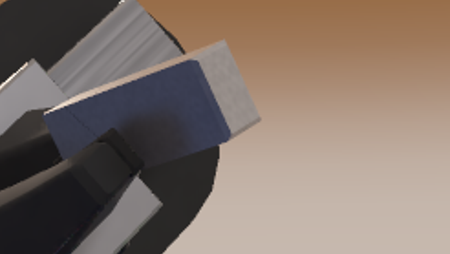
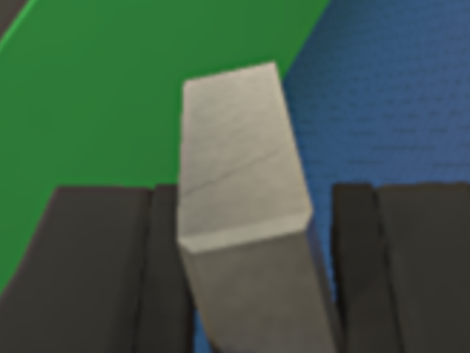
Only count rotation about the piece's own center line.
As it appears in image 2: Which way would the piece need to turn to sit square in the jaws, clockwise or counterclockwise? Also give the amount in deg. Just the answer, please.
Clockwise, 12°
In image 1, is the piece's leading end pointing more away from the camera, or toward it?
Toward
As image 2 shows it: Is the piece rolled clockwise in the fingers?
No
